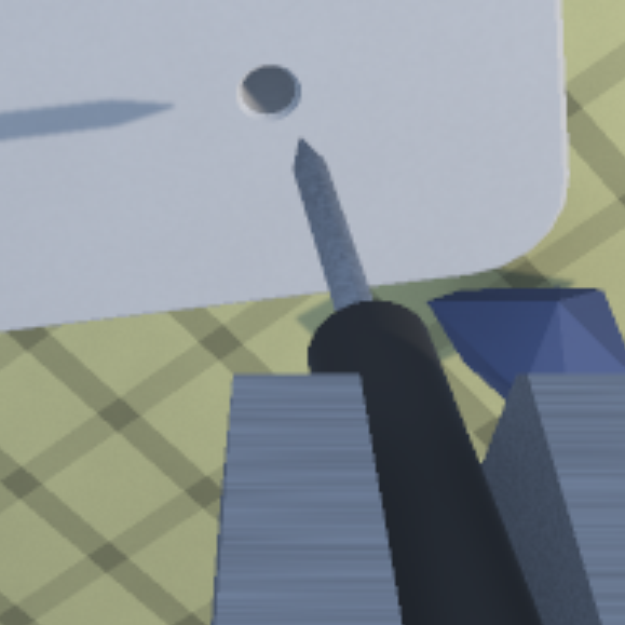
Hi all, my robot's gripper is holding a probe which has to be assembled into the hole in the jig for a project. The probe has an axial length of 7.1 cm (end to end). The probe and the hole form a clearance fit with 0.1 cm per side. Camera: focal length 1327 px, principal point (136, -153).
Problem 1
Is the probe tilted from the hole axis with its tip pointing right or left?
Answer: left
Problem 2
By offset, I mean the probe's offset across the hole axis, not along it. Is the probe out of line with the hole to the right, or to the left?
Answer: right
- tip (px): (301, 140)
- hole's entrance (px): (268, 93)
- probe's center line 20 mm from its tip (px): (352, 299)
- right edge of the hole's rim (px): (295, 88)
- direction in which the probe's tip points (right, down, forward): [-0.06, -0.33, 0.94]
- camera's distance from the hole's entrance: 11.9 cm
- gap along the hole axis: 7.8 mm
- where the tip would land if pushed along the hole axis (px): (290, 91)
